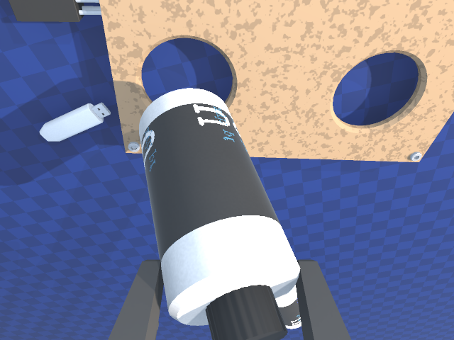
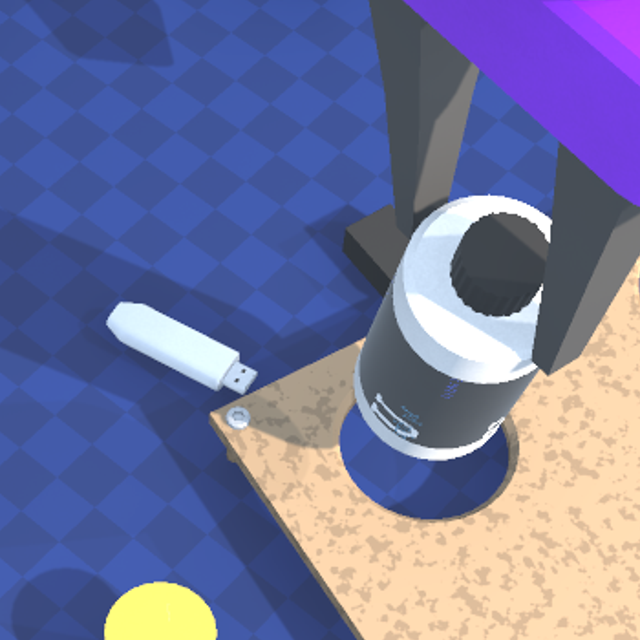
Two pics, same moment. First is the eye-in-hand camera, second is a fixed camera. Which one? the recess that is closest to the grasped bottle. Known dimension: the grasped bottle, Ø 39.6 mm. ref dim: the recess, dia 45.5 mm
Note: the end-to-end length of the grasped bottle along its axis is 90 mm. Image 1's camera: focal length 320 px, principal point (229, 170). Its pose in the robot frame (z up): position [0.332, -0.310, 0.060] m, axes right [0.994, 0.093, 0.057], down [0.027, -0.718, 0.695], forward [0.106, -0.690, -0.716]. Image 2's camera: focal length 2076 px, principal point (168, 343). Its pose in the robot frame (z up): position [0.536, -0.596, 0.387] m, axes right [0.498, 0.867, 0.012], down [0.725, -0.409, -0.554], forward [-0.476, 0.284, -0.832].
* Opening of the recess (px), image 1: (187, 85)
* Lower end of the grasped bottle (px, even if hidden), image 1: (185, 124)
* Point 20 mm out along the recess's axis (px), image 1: (185, 108)
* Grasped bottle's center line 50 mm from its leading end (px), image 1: (214, 219)
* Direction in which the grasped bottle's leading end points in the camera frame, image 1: [-0.28, -0.74, 0.61]
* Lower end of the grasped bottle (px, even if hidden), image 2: (430, 387)
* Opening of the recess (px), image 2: (425, 440)
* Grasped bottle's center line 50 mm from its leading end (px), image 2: (469, 319)
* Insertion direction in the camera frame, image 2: [-0.01, 0.55, 0.83]
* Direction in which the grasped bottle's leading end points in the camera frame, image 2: [-0.06, 0.33, 0.94]
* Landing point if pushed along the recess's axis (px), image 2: (417, 445)
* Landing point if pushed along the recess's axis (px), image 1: (187, 90)
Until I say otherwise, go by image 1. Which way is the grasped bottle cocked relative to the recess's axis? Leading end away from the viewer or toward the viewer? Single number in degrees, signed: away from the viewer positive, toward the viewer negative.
-4
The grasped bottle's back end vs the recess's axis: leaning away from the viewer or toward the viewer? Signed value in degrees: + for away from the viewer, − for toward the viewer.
4
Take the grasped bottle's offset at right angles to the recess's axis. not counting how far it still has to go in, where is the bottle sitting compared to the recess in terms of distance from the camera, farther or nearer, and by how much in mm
farther, 2.7 mm
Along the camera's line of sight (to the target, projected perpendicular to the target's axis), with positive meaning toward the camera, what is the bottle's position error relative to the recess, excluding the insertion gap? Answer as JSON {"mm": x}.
{"mm": -2.7}
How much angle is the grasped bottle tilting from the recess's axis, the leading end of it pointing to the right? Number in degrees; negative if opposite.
-14
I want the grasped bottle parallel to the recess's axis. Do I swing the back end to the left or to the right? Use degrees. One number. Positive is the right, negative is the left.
-14
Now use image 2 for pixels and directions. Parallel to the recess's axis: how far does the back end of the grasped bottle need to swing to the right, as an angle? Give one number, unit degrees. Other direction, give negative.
-6
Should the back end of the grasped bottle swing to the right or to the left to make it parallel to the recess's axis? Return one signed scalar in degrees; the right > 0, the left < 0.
-6
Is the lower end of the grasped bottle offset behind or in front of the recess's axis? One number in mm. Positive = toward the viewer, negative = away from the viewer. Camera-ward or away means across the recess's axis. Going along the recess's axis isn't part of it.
1.9
